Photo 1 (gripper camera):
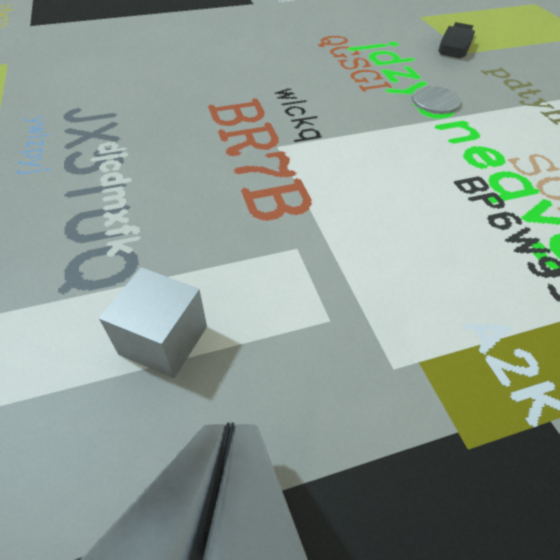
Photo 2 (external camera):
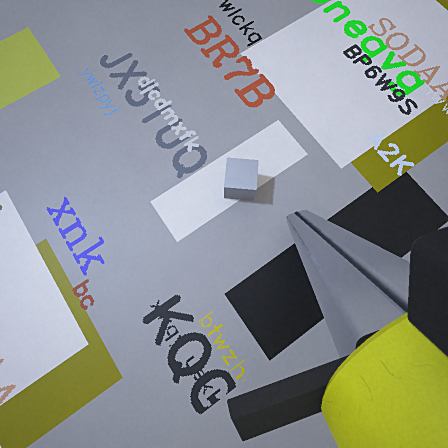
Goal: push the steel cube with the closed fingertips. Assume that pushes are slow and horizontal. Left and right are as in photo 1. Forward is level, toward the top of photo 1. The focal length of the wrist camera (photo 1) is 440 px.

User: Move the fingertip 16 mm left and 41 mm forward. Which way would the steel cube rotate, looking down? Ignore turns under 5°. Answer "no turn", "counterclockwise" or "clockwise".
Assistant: counterclockwise

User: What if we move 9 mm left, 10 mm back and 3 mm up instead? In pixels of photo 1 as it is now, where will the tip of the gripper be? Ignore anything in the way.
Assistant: (186, 471)

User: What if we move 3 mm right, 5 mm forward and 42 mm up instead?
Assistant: (230, 320)
